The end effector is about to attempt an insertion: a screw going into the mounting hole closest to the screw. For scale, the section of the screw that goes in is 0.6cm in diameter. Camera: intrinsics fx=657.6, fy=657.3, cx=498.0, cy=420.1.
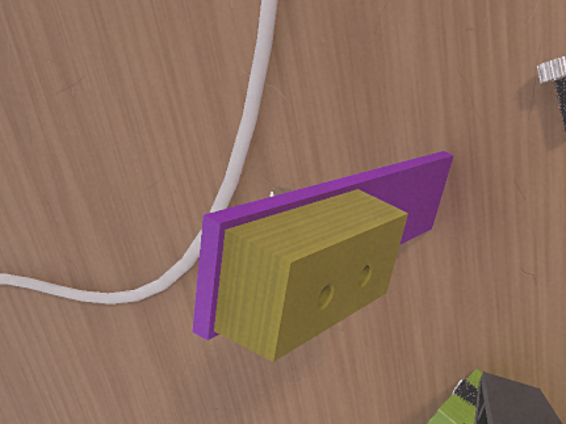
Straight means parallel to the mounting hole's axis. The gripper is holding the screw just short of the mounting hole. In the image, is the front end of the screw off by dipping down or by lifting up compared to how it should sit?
up

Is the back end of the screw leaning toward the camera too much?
No

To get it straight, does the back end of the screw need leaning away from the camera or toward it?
Toward the camera

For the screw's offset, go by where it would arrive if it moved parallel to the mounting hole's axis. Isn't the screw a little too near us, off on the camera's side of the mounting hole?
No

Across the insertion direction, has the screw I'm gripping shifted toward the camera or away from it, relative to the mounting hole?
It has shifted away from the camera.
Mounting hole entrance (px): (325, 296)
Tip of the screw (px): (457, 385)
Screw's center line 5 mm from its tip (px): (473, 395)
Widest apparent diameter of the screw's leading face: 22 px
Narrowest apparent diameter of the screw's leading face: 1 px
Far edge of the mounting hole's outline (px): (330, 299)
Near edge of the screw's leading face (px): (456, 385)
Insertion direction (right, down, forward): [-0.89, -0.45, 0.11]
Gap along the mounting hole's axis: 41.3 mm
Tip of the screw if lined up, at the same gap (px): (464, 366)
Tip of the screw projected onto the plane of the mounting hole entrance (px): (322, 316)
